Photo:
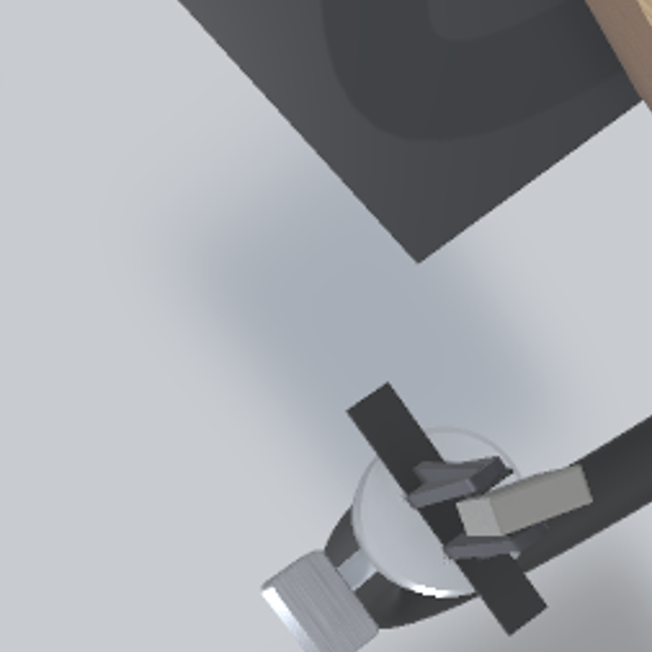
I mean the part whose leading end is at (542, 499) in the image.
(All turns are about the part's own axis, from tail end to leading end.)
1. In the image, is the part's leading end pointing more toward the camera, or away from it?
Toward
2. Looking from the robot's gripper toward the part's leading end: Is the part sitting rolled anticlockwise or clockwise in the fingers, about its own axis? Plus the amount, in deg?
Anticlockwise, 16 deg
